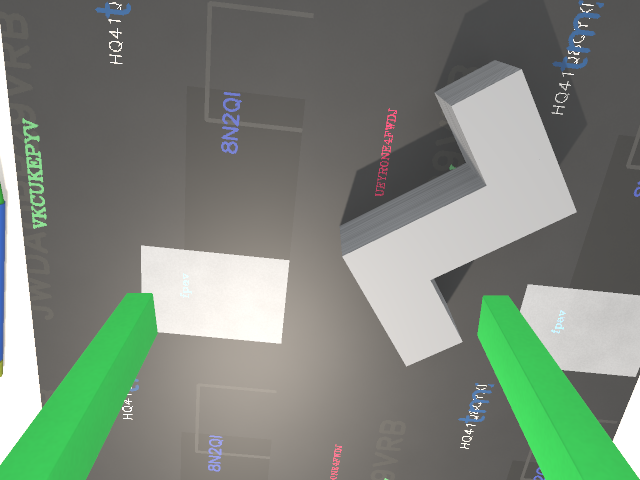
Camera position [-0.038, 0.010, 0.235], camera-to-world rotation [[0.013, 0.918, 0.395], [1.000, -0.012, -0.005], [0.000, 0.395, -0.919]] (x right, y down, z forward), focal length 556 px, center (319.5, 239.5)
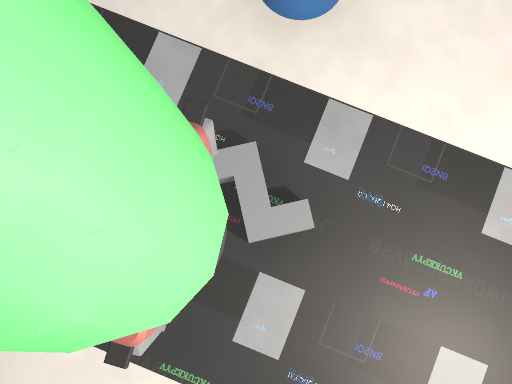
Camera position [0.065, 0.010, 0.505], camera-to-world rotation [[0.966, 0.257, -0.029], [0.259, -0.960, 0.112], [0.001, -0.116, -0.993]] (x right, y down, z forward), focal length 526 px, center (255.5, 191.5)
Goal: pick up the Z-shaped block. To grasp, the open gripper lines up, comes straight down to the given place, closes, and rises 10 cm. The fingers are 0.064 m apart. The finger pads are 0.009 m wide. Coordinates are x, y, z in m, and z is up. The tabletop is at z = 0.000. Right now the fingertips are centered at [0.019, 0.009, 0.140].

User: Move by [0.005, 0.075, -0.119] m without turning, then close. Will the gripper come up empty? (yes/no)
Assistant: no

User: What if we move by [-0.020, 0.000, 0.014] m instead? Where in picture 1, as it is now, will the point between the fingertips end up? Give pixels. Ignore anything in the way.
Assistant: [315, 248]
